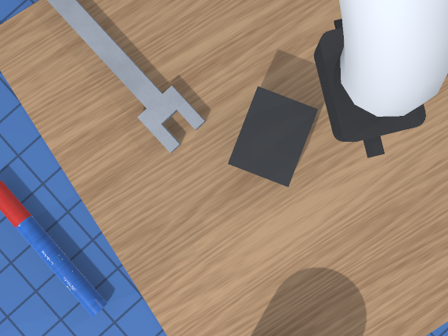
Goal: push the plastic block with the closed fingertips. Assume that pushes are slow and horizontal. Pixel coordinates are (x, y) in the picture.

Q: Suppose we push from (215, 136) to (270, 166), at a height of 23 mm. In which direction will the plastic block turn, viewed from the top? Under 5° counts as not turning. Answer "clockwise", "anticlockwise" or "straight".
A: anticlockwise
